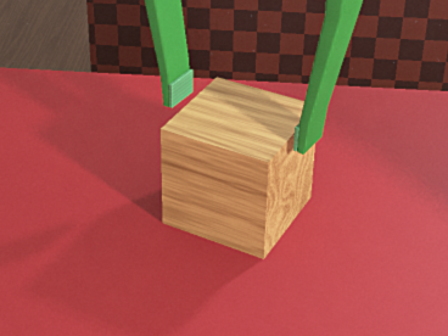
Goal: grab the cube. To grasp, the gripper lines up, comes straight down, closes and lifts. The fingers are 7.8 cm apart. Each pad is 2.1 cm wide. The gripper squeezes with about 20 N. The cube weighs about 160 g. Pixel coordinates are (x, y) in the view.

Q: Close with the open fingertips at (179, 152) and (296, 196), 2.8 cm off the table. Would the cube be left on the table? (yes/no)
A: no
